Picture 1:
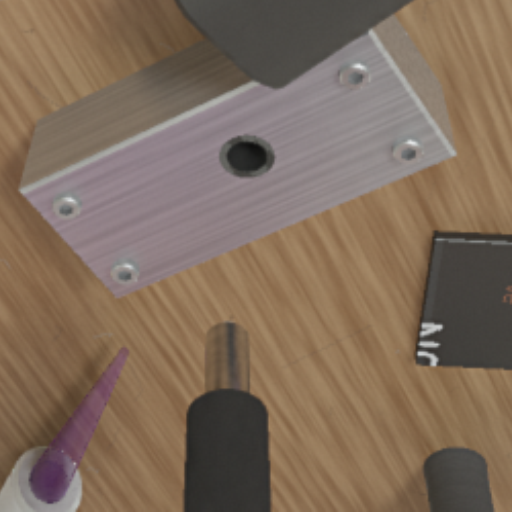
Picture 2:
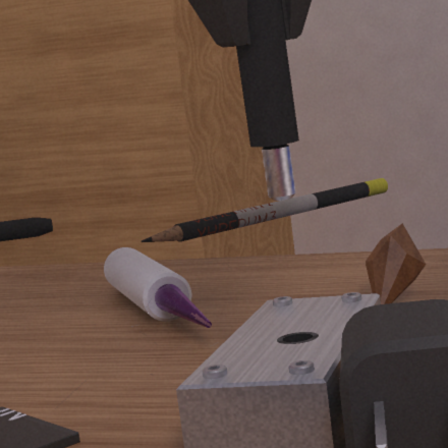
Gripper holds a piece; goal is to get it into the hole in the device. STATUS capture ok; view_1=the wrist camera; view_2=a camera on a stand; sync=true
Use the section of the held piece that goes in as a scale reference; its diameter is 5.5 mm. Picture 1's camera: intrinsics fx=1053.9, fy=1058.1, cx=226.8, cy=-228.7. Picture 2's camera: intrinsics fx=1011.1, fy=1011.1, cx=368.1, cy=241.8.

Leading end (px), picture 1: (227, 331)
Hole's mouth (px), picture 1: (247, 156)
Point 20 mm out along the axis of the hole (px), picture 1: (245, 269)
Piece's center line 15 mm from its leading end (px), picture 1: (227, 450)
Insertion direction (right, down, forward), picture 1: [0.03, -0.41, 0.91]
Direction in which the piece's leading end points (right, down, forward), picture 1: [0.00, -0.41, 0.91]
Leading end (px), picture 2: (282, 198)
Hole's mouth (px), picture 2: (297, 338)
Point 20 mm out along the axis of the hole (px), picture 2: (286, 239)
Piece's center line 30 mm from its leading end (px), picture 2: (261, 44)
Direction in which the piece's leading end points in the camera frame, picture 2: [0.12, 0.97, 0.20]
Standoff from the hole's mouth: 27.7 mm
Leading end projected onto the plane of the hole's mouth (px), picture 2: (298, 334)
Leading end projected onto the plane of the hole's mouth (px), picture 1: (232, 165)
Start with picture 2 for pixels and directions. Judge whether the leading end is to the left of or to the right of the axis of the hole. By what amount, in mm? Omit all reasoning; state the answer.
Right, 0.3 mm
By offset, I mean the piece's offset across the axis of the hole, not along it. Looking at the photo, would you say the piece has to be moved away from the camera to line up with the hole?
No
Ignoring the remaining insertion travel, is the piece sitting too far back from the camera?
Yes.
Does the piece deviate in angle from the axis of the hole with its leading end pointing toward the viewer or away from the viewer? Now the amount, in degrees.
Away, 1°
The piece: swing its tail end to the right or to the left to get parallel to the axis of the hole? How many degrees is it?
Right, 1°
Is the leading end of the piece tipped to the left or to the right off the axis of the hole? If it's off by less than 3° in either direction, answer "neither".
neither
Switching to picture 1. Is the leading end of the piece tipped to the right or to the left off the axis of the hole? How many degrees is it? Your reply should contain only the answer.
Left, 2°
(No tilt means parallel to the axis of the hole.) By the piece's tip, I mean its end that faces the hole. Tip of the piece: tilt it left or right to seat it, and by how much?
Right by 2°
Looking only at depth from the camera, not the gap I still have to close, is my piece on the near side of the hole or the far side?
It's on the far side.
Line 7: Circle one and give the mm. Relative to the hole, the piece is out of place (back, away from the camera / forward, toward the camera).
Back, away from the camera, 1.9 mm
